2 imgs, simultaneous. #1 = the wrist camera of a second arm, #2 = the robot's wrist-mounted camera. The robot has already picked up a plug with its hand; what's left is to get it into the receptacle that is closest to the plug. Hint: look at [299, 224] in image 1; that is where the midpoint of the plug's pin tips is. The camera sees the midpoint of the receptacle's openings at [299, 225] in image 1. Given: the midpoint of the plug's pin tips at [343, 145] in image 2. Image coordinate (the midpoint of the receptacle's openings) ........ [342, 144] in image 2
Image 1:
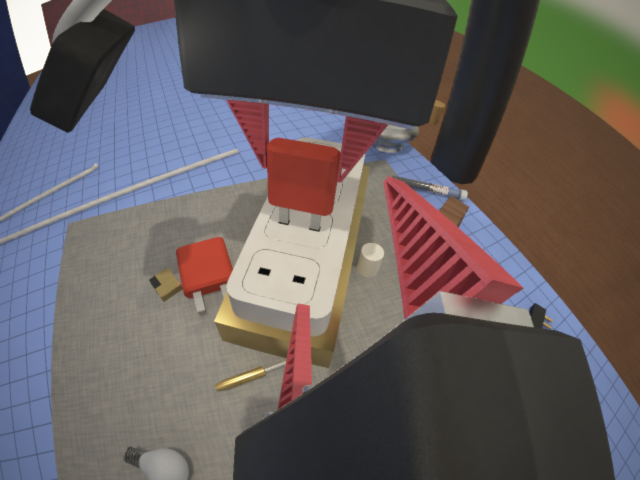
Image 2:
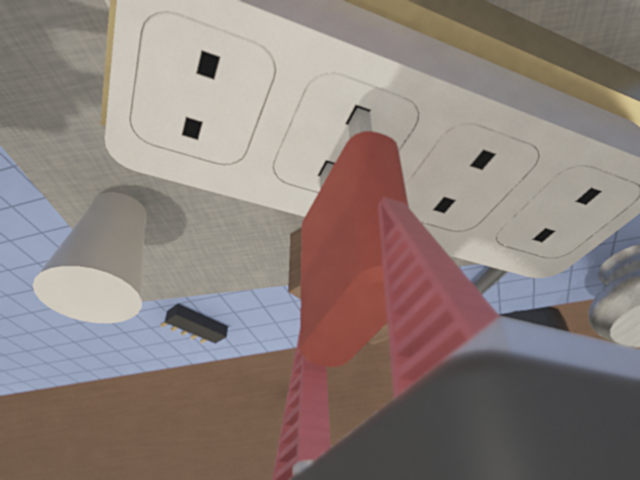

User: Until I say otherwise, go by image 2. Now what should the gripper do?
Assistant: It's lined up and straight, so slide it straight in.
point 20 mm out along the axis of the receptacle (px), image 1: [300, 203]
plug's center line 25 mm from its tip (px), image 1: [300, 197]
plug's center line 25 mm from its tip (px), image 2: [347, 203]
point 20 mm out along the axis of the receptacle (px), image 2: [345, 190]
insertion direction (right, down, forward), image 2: [-0.01, -0.76, 0.65]
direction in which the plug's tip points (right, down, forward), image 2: [-0.01, -0.77, 0.64]
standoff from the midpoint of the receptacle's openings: 0.2 mm
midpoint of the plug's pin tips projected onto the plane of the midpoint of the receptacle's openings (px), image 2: [343, 145]
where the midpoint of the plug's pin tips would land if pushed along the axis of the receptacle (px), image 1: [299, 224]
